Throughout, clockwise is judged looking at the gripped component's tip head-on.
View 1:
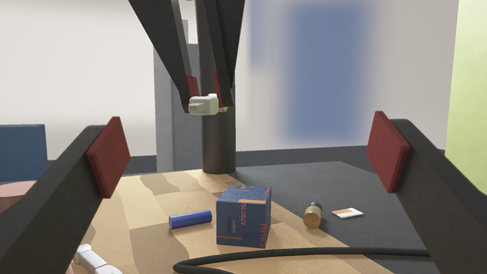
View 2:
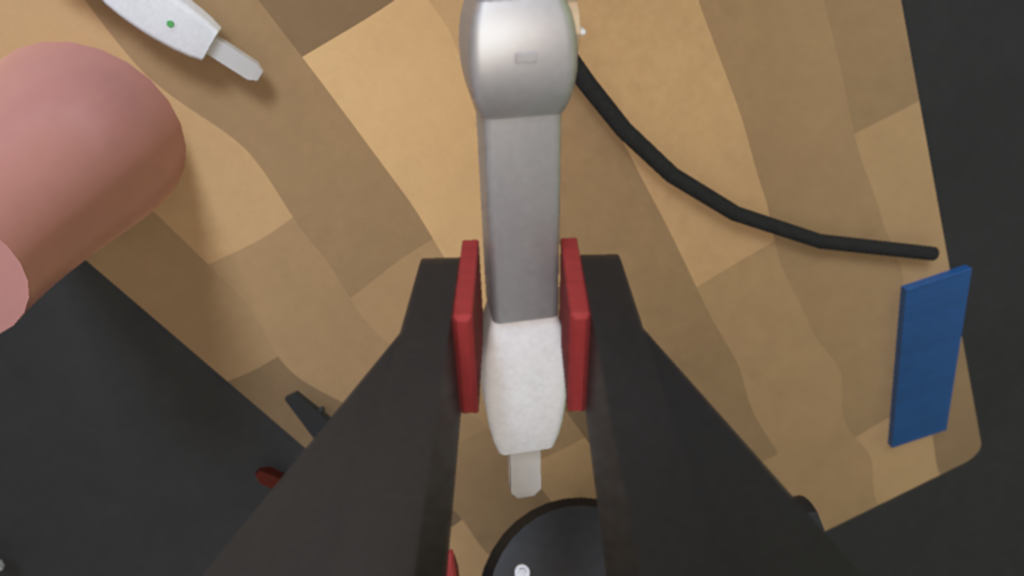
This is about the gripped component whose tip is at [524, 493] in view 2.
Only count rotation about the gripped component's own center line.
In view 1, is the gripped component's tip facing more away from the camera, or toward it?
toward
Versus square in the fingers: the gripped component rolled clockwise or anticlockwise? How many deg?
10 deg clockwise
